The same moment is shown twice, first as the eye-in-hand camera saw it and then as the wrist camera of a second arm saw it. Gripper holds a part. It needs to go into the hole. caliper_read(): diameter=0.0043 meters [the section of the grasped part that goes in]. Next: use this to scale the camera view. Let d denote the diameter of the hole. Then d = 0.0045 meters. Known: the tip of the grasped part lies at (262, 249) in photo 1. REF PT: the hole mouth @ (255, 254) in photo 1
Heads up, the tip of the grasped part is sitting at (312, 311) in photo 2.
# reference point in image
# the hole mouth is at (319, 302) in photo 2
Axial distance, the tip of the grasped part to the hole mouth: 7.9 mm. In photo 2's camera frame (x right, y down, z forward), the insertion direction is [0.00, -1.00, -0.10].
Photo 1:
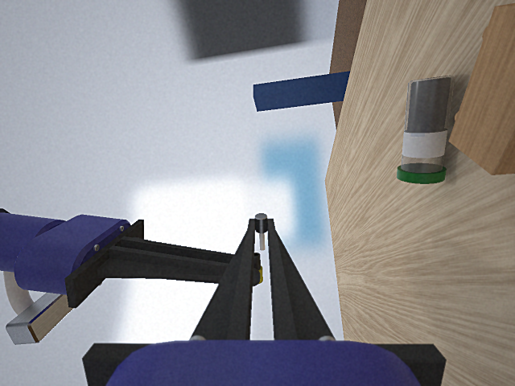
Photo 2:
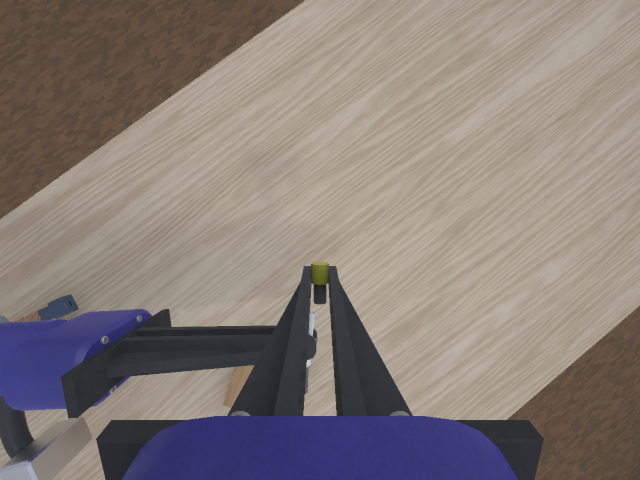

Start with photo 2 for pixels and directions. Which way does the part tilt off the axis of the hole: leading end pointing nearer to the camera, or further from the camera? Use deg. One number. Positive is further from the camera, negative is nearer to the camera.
+0.1
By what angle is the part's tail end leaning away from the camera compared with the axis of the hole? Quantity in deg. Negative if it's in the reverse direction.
-0.1
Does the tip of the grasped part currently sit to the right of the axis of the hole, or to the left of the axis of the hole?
left
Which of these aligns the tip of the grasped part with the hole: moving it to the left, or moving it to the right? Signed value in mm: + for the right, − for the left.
+5.1
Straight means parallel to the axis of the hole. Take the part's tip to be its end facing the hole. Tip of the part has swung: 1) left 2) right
2
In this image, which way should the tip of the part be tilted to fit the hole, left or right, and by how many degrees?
Left, 6.4 degrees
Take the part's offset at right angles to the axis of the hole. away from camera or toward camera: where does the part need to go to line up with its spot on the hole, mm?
toward camera, 6.2 mm
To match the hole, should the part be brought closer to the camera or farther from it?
Closer
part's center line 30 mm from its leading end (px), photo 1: (260, 216)
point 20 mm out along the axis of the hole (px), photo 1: (254, 232)
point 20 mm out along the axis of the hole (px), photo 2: (319, 333)
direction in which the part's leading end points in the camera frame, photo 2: [0.11, -0.99, -0.09]
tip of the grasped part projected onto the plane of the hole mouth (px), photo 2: (312, 300)
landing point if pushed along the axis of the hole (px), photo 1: (262, 257)
